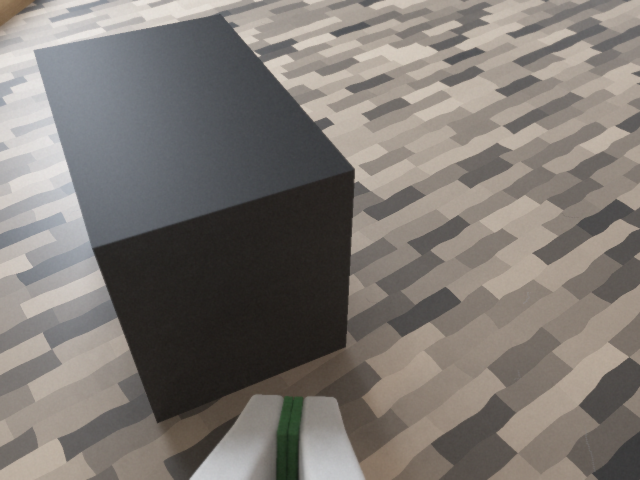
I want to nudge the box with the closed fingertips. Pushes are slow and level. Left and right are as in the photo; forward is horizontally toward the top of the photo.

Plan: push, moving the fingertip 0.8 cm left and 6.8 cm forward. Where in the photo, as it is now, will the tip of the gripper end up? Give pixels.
(277, 253)

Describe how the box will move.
It slides, and turns counterclockwise by about 15° (seen from above).

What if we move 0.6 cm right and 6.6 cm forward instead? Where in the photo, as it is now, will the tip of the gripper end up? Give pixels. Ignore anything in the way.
(316, 257)

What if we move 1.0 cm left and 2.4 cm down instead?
(262, 472)

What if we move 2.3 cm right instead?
(379, 431)

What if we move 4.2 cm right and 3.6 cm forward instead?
(431, 326)
